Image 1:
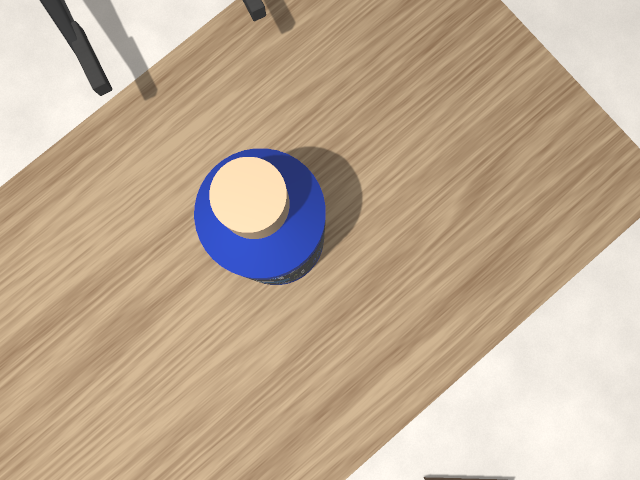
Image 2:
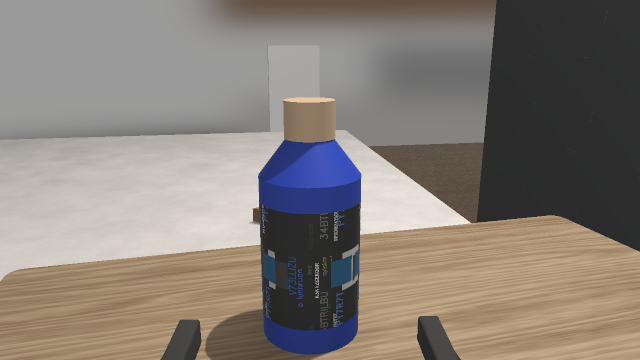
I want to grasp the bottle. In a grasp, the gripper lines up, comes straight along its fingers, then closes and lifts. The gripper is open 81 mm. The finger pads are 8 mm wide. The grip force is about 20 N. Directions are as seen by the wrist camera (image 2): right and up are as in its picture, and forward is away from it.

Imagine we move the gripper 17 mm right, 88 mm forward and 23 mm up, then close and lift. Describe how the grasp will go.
A finger hits the bottle on the way in.

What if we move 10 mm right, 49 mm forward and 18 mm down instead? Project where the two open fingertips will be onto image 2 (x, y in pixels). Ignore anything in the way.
(246, 336) and (416, 333)

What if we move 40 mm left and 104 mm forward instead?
(176, 275) and (314, 273)

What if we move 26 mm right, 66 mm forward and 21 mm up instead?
(284, 248) and (441, 246)

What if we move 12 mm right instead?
(232, 331) and (448, 327)

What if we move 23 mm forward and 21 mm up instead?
(214, 265) and (406, 262)

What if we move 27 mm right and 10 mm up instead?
(273, 304) and (489, 301)

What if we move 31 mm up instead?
(200, 247) and (417, 244)
